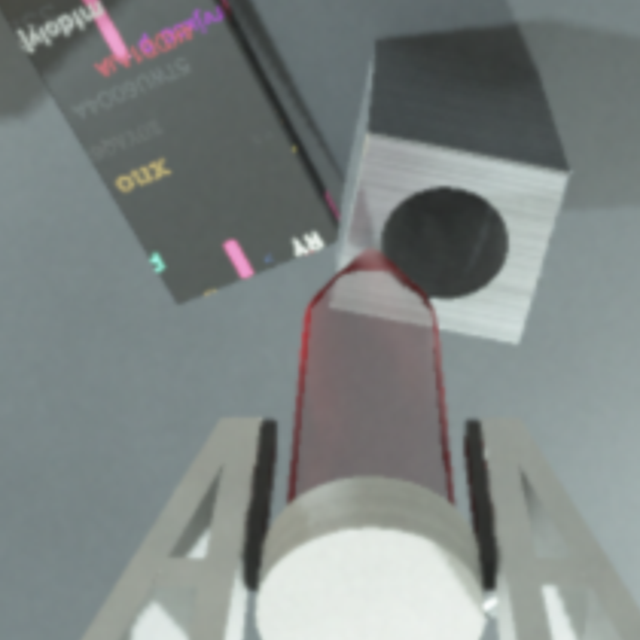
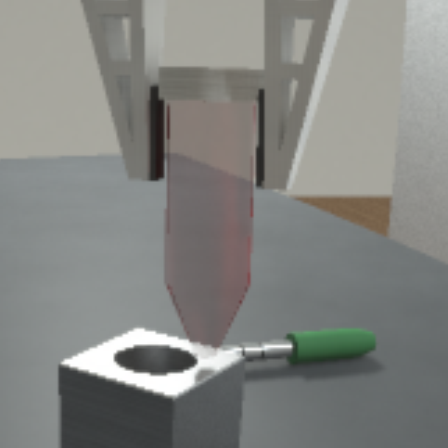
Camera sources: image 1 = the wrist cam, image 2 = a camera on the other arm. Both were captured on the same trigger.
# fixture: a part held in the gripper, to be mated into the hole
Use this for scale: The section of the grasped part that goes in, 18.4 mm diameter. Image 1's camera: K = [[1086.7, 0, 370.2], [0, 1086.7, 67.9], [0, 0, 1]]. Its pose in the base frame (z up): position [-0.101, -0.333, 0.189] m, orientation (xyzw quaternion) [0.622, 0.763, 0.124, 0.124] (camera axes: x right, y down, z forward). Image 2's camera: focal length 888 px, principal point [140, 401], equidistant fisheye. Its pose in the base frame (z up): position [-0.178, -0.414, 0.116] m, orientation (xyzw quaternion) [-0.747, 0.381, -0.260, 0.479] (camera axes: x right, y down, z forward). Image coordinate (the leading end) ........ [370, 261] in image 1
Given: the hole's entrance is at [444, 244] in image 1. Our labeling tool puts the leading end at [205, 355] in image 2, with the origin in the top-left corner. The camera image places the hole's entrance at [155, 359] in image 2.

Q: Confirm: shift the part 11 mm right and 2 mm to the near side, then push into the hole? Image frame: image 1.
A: No. Tilt the part's back end 2° to the near side, pivoting on its leading end. Then make that move, and slide it straight in.
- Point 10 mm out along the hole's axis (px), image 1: [446, 279]
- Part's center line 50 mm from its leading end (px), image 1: [370, 514]
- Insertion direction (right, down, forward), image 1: [0.03, -0.34, 0.94]
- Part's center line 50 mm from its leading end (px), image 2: [211, 129]
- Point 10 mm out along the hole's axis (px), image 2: [156, 317]
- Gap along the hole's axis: 2 mm
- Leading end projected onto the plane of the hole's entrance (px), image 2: [204, 364]
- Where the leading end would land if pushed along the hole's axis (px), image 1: [371, 254]
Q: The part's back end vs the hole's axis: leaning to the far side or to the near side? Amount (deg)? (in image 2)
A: Far side, 3°
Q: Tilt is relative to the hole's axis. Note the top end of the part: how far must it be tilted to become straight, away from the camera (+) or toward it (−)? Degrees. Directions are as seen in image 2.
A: -3°
